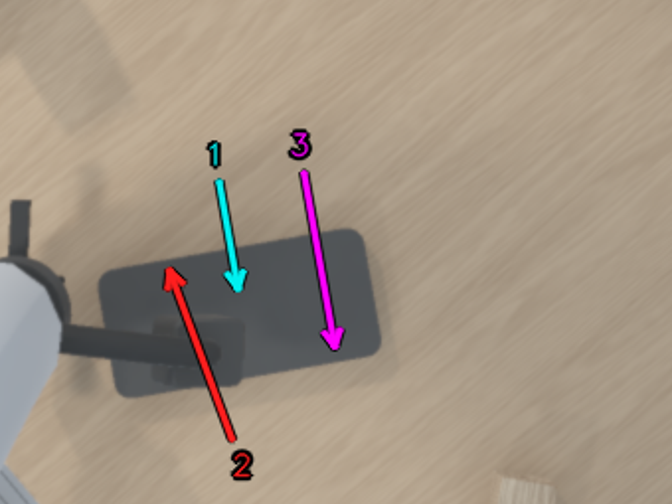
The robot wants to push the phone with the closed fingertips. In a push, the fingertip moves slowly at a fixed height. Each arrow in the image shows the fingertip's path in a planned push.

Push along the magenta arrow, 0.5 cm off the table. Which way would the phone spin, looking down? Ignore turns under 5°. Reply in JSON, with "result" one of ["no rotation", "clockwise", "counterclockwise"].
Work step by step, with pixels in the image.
The push goes from (304, 172) to (334, 346).
In the image, it goes mostly down.
The center of mass is at (239, 312).
The push's line passes right of the center of mass.
Pushing down, right of the center of mass, turns it clockwise.
Answer: {"result": "clockwise"}
